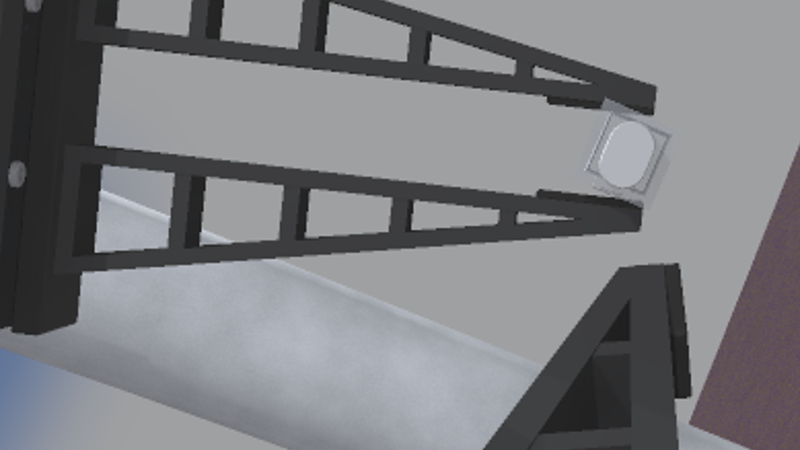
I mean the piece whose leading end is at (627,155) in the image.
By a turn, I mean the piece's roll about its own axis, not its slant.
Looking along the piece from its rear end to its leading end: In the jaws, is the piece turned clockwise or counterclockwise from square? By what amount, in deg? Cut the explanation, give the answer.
counterclockwise, 17°
